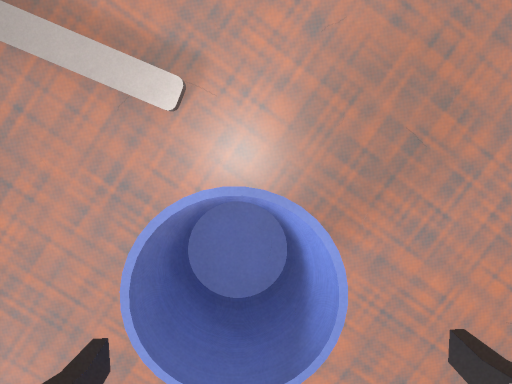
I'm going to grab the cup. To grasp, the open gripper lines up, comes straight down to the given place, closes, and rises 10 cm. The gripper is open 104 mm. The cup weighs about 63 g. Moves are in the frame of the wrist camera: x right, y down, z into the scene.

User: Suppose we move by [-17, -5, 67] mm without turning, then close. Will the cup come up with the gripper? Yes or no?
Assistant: Yes
